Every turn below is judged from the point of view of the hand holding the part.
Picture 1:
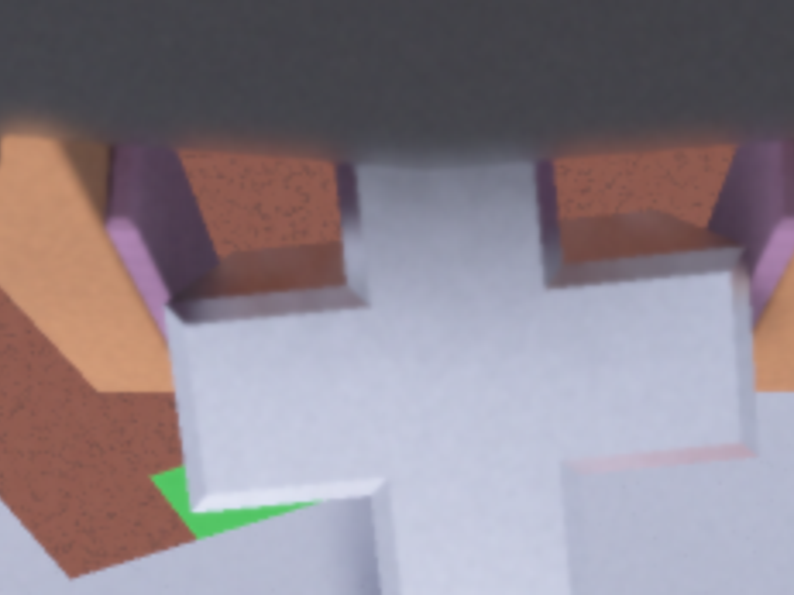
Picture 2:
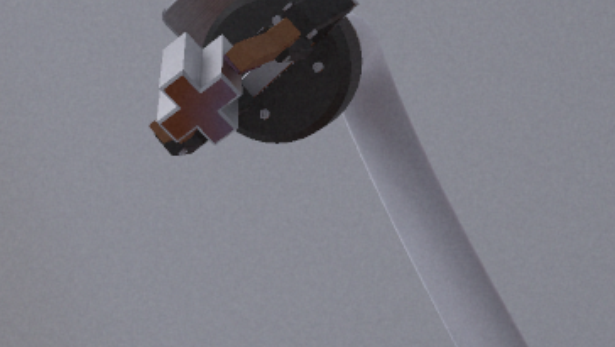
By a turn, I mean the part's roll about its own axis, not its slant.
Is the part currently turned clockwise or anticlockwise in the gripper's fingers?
Anticlockwise

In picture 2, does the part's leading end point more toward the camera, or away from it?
Toward
